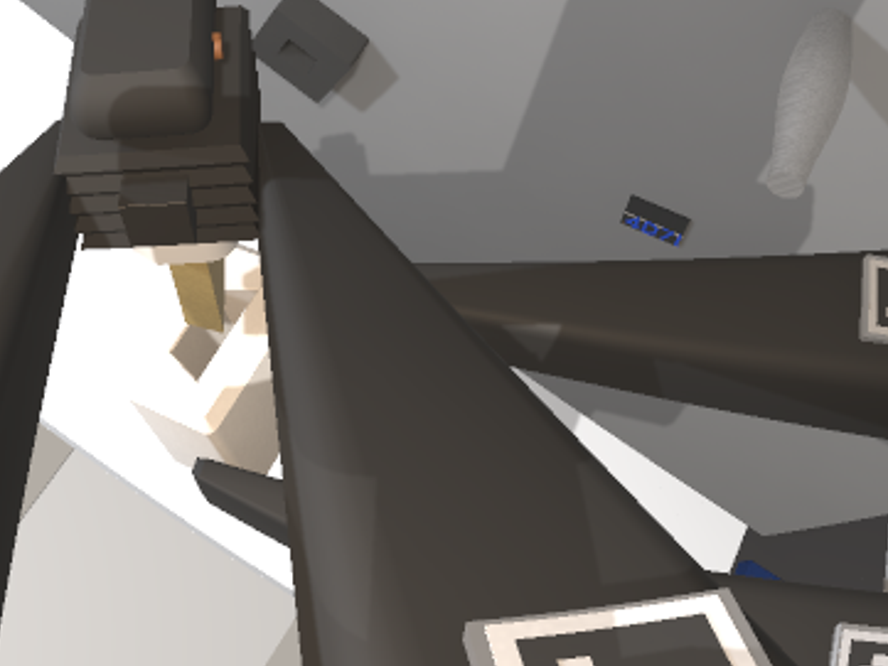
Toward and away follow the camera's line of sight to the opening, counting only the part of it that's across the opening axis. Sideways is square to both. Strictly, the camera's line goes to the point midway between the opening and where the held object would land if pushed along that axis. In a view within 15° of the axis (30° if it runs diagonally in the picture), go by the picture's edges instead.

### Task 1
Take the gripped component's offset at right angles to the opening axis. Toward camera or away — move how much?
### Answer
2.9 mm toward the camera.
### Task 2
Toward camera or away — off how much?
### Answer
2.9 mm away from the camera.
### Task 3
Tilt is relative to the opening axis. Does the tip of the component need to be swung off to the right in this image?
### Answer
Yes.
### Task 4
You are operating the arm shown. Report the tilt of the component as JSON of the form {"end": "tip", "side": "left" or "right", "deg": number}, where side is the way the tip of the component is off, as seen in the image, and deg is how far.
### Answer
{"end": "tip", "side": "left", "deg": 7.9}
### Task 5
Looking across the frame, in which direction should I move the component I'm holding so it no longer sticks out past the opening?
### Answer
To the left.
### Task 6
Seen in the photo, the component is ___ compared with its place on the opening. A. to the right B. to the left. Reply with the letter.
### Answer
A
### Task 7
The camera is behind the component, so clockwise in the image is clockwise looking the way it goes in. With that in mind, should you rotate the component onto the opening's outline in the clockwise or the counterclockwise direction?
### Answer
Rotate it in the clockwise direction.
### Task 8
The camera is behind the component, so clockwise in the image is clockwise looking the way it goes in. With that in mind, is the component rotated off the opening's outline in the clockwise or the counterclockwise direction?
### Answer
It's rotated off in the counterclockwise direction.
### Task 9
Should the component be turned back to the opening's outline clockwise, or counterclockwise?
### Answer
clockwise
